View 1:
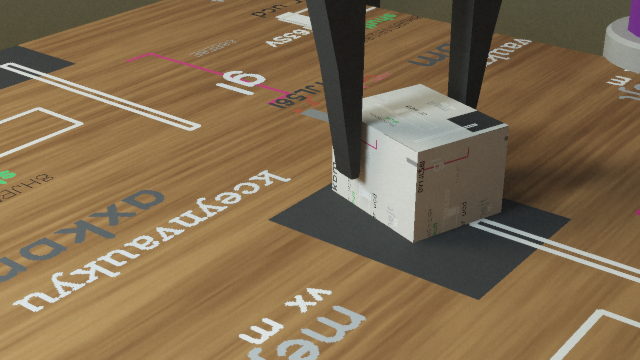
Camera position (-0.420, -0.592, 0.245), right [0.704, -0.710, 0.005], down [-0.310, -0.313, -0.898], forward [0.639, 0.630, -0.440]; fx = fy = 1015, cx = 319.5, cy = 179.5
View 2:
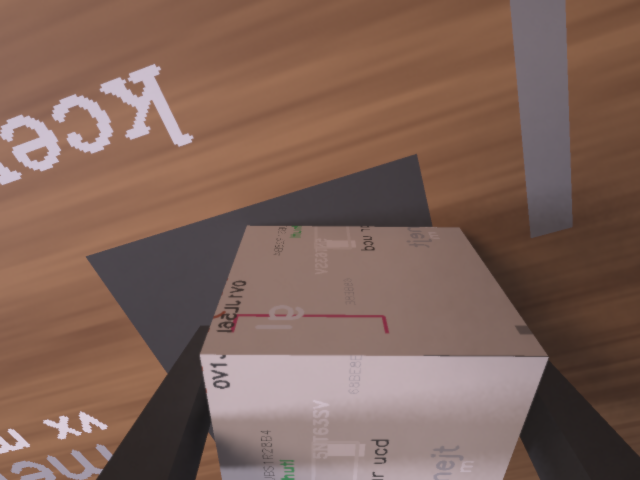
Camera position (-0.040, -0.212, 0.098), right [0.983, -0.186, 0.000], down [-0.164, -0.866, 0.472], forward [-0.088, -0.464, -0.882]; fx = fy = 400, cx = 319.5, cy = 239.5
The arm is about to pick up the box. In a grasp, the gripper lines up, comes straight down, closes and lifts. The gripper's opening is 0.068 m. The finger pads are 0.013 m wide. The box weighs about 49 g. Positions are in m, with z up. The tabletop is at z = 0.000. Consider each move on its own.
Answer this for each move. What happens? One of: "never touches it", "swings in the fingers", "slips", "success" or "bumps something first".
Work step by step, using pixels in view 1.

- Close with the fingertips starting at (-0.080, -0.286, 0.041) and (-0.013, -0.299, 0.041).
Open fingertips: (362, 141) and (466, 113)
Their height above the table: 0.041 m
Way in: clear.
The fingers overlap it by 0.007 m from their tips.
Width at the pads: 0.057 m
Once gripped, the pads press on it head-on.
Weight: about 49 g
Center of mass: (417, 158), 0.003 m horizontally from the middle of where it's gripped
The pads can hold that.
Answer: success

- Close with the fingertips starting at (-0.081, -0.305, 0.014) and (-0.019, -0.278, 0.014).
Open fingertips: (387, 205) and (426, 152)
Their height above the table: 0.014 m
Way in: a finger hits the box at (401, 142).
Answer: bumps something first

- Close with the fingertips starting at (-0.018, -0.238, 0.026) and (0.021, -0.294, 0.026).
Open fingertips: (373, 111) and (494, 119)
Their height above the table: 0.026 m
Way in: clear.
Between the pads: nothing. They close 0.005 m to the side of it.
Answer: never touches it
